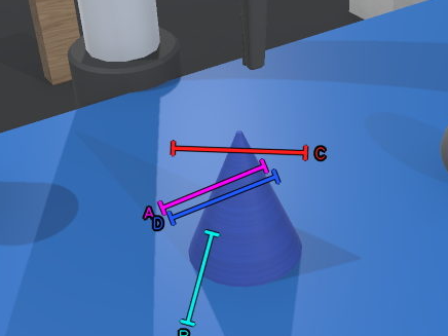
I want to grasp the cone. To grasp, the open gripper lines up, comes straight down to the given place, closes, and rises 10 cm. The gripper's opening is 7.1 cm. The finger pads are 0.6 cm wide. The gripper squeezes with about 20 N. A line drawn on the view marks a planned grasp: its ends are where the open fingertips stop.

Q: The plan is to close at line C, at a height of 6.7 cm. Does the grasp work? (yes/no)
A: yes
